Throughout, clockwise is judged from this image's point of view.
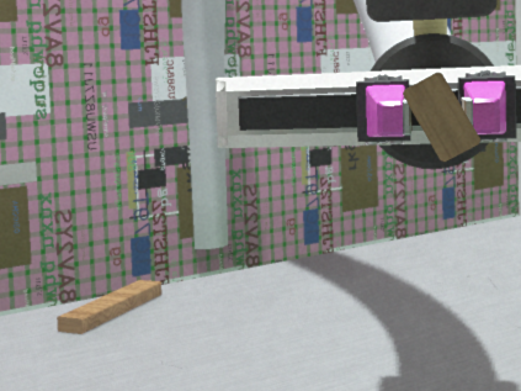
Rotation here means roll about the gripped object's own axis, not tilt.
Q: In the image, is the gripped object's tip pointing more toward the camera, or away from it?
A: toward
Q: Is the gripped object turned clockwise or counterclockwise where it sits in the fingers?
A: counterclockwise
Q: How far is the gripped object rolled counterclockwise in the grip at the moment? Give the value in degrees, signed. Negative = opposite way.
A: 28
